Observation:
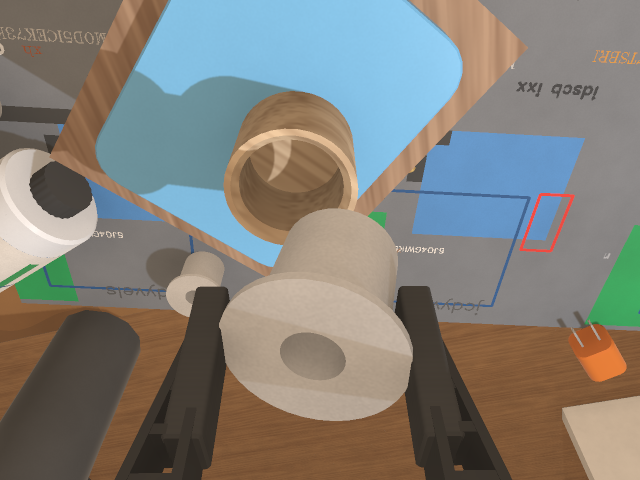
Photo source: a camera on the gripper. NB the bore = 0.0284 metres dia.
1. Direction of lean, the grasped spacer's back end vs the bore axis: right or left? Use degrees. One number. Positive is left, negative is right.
+11

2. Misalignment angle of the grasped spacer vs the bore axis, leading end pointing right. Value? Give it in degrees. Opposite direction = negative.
+11

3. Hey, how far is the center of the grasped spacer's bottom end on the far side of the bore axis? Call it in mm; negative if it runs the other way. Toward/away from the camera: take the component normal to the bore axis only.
+6.4

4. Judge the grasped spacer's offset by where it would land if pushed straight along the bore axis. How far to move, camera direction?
6.4 mm toward the camera.

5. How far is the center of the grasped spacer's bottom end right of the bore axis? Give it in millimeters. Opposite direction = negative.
+13.0

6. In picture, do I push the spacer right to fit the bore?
No

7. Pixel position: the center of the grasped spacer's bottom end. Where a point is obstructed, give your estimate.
(340, 258)

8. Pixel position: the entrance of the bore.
(291, 191)

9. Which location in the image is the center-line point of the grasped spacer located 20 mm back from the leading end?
(324, 313)

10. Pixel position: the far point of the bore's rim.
(291, 235)

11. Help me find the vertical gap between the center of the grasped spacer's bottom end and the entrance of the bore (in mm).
20.1

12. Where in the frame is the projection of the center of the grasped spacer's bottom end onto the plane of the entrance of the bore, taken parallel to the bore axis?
(338, 213)

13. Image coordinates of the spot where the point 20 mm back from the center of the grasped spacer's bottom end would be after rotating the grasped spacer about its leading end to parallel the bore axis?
(342, 316)

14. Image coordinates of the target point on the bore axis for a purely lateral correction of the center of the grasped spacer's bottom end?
(286, 235)
